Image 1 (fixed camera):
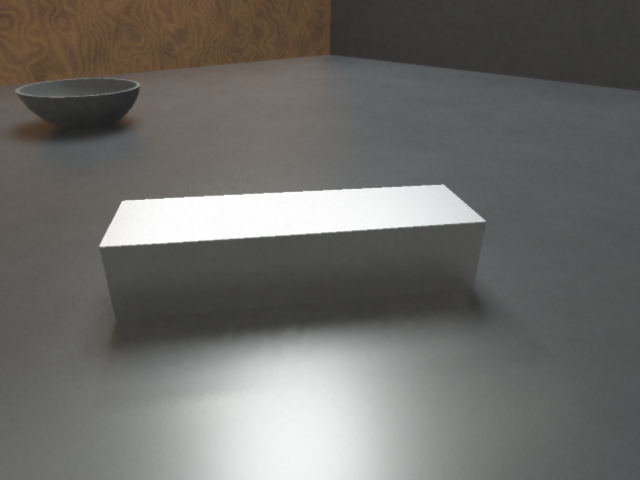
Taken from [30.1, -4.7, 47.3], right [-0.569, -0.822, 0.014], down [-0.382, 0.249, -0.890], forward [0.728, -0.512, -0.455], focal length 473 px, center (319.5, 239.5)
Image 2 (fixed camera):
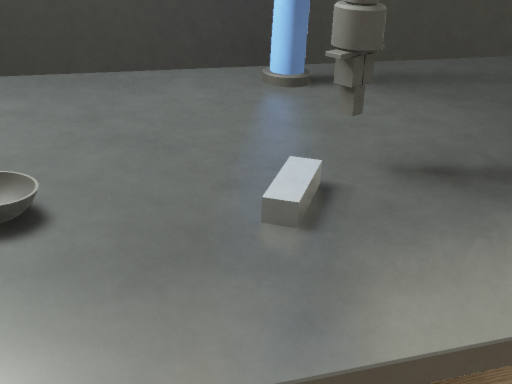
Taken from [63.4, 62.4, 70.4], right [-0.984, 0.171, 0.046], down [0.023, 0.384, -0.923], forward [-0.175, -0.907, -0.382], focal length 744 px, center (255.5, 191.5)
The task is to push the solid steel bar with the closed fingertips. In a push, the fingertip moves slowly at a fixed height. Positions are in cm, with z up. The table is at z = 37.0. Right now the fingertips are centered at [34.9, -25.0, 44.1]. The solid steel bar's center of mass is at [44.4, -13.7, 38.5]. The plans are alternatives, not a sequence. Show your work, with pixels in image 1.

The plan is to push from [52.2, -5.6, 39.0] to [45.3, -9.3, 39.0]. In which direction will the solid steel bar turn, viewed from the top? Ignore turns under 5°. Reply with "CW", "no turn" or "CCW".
Center of mass: [298, 244]
Path: [39, 210] to [181, 252]
Looking along the push, its line passes 3.4 cm right of the center of mass.
Pushing on the right turns it counterclockwise.
Answer: CCW

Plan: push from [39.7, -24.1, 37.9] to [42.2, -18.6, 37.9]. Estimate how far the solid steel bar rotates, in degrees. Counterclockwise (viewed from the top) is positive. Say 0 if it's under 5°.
Center of mass: [298, 244]
Path: [550, 238] to [423, 248]
The line of the push goes through the center of mass.
That leaves almost no lever to turn it.
Answer: 0

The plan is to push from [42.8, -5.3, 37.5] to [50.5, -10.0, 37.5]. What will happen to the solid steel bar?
Center of mass: [298, 244]
Path: [86, 368] to [159, 233]
Looking along the push, its line passes 6.4 cm left of the center of mass.
Pushing on the left turns it clockwise.
Answer: It slides, and turns clockwise by about 45° (seen from above).

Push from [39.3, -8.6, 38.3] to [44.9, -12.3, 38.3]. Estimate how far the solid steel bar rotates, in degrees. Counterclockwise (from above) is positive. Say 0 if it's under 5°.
Center of mass: [298, 244]
Path: [239, 372] to [260, 252]
Looking along the push, its line passes 1.5 cm left of the center of mass.
Pushing on the left turns it clockwise.
Answer: -25
